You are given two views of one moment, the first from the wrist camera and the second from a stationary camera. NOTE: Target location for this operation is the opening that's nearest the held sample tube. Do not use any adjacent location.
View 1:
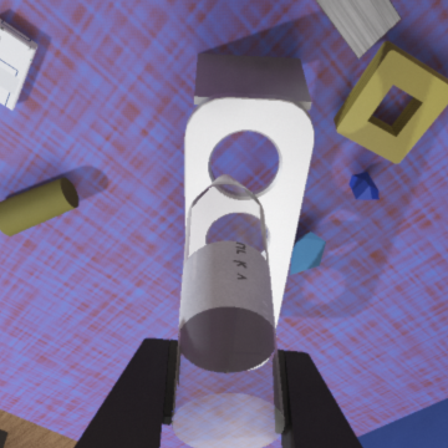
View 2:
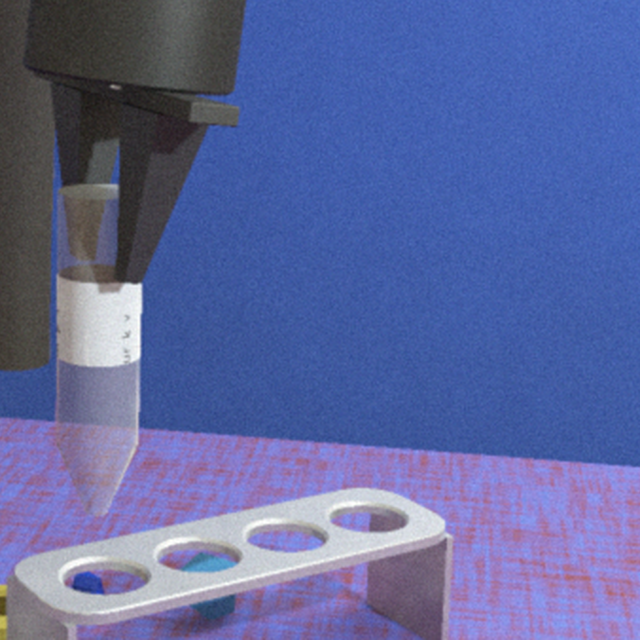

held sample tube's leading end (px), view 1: (225, 182)
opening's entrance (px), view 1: (245, 167)
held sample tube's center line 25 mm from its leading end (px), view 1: (225, 221)
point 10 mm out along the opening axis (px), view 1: (245, 179)
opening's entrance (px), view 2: (104, 575)
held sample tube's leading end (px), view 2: (96, 512)
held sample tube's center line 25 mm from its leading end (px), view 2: (97, 439)
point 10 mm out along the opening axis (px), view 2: (105, 547)
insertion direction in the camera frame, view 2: [-0.02, 0.98, 0.18]
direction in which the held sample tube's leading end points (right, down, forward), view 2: [-0.02, 0.98, 0.18]
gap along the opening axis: 27 mm
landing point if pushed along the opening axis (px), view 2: (95, 590)
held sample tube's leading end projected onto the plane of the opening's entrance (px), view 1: (225, 146)

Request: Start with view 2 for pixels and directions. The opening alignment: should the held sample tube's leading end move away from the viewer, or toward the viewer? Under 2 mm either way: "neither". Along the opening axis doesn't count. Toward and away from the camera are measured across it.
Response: away

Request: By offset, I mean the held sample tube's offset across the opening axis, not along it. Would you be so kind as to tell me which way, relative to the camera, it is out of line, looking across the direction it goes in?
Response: Toward the camera

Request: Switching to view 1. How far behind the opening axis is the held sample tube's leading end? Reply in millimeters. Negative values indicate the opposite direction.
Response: -10

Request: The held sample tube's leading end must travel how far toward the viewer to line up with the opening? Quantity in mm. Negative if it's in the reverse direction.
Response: -10
